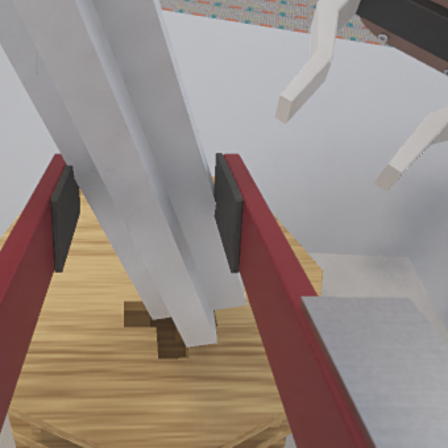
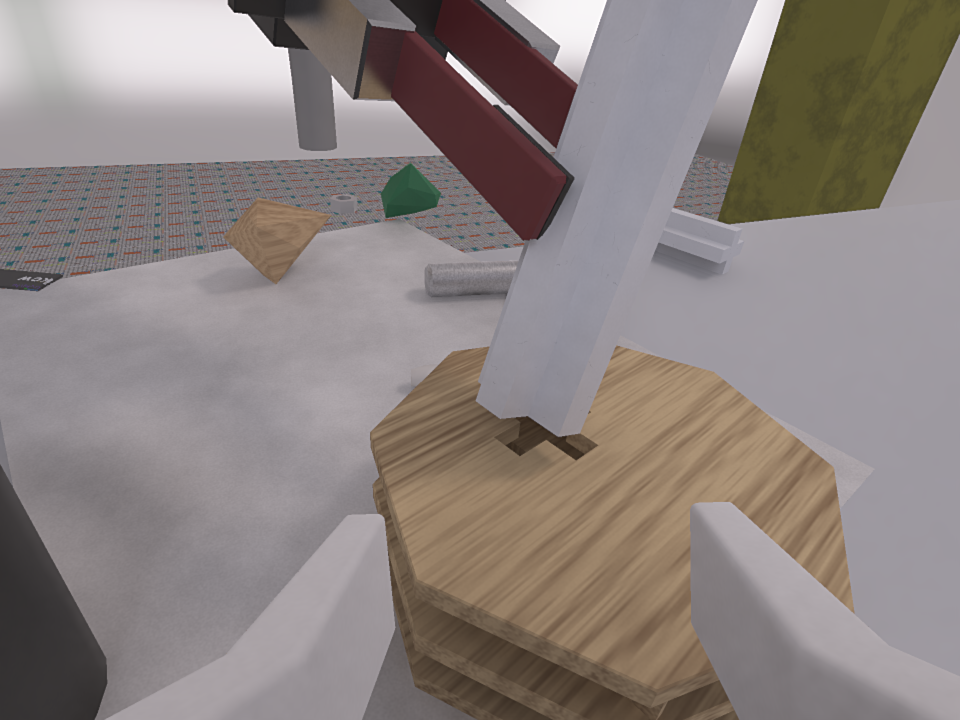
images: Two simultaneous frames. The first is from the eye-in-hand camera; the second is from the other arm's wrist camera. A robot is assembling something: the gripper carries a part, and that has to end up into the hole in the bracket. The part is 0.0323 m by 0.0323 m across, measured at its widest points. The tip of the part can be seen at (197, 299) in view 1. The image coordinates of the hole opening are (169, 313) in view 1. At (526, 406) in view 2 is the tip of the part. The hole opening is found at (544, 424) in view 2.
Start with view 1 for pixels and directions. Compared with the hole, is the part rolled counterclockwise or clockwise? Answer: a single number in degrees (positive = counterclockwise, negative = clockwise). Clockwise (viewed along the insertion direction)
-3

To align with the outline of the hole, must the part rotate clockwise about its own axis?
no

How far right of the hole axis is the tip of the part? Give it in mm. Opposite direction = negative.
8.6

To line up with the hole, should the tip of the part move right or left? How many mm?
left, 8.6 mm

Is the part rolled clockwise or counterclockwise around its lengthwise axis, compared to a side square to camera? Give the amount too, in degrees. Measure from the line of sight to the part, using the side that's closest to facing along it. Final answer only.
clockwise, 16°

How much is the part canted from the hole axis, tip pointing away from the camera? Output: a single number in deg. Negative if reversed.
6

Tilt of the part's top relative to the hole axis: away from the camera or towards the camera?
towards

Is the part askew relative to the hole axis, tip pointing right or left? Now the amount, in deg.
right, 19°

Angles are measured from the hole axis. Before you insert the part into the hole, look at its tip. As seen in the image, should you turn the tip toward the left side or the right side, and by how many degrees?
The left side, 19 degrees
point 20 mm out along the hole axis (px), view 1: (175, 279)
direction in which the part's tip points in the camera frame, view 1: [0.29, 0.74, 0.61]
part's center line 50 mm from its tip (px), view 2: (590, 234)
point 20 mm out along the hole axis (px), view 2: (553, 368)
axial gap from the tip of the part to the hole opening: 10.1 mm
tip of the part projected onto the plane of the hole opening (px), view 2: (522, 434)
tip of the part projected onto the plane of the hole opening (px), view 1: (194, 315)
